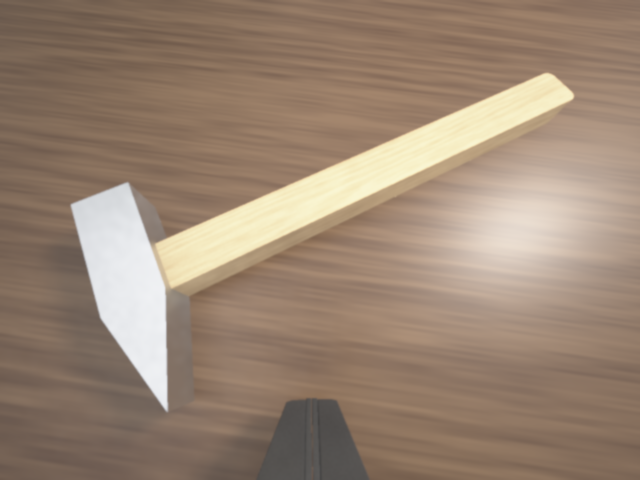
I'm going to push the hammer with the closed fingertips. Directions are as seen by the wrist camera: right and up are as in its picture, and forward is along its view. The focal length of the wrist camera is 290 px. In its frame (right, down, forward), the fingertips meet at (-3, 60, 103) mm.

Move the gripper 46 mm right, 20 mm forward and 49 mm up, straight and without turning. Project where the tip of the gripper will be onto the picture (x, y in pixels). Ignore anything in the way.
(421, 265)

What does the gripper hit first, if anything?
Nothing
